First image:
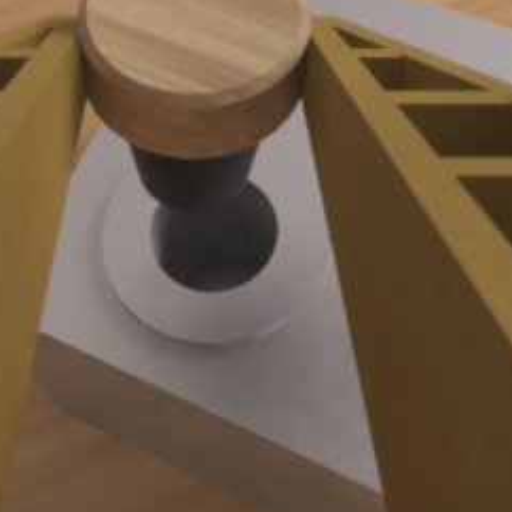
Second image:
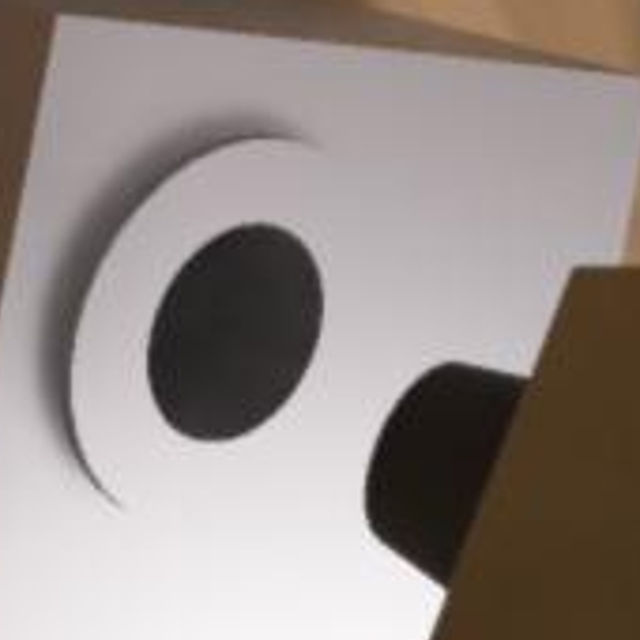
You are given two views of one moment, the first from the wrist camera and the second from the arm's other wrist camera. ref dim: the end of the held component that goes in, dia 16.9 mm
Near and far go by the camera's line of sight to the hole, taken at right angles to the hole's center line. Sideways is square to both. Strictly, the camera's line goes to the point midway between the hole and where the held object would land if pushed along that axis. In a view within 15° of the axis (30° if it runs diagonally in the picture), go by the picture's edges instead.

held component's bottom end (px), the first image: [193, 163]
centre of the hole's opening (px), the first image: [213, 230]
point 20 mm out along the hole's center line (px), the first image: [196, 155]
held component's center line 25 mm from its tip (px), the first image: [193, 19]
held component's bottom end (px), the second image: [426, 454]
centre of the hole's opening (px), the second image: [238, 332]
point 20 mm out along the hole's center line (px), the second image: [418, 409]
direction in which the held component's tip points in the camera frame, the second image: [-0.82, -0.21, 0.53]
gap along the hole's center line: 24.2 mm
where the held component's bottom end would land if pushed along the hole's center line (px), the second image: [204, 355]
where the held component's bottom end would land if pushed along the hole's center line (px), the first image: [215, 254]
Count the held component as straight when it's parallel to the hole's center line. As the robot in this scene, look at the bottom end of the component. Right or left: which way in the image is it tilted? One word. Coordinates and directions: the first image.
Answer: left
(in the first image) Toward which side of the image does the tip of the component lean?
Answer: Left
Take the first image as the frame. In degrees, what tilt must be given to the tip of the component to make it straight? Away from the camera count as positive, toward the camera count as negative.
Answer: +5°
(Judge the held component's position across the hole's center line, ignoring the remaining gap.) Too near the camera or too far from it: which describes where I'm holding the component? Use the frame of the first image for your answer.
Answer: Too near the camera.
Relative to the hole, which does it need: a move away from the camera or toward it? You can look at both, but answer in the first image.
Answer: away
